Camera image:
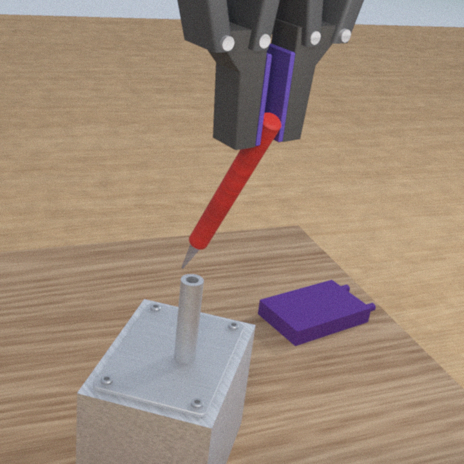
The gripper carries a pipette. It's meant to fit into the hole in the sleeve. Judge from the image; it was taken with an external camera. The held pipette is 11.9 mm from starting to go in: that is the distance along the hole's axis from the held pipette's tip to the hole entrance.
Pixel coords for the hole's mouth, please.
[192, 279]

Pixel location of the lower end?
[182, 267]

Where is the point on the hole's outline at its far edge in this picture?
[192, 276]

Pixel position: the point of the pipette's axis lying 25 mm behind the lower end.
[203, 233]

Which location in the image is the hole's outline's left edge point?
[185, 279]

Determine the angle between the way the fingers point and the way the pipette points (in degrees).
27

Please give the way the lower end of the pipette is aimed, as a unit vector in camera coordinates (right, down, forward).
[-0.39, 0.61, 0.69]

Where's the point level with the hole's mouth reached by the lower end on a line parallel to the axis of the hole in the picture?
[180, 290]

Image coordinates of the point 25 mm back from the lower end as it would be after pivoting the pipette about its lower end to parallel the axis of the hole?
[186, 216]

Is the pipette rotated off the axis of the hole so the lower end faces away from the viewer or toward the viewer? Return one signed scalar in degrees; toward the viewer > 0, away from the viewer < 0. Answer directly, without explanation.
-21

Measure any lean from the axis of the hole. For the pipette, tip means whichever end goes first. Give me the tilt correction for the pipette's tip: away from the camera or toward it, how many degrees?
Toward the camera, 21°

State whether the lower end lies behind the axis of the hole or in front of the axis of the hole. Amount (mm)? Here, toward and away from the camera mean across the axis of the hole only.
10.6 mm in front

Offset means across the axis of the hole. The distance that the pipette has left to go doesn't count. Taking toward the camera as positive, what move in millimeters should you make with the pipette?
-10.6 mm

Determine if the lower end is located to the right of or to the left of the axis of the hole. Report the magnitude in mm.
5.0 mm left

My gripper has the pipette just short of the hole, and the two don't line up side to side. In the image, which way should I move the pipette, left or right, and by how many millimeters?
Right, 5.0 mm

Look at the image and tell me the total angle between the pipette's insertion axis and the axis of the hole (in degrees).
27
